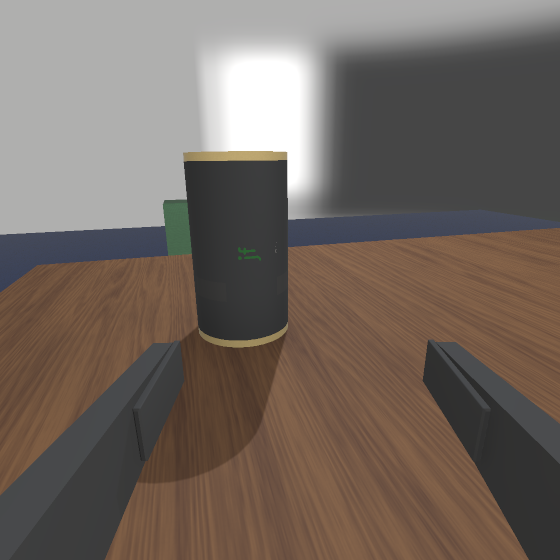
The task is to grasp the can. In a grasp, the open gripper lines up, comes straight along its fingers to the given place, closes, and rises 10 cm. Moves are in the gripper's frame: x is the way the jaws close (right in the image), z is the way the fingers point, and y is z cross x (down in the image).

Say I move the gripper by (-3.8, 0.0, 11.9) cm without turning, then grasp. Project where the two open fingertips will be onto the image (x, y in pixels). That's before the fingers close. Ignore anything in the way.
(173, 260) and (293, 259)

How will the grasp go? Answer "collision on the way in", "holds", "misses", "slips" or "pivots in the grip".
slips
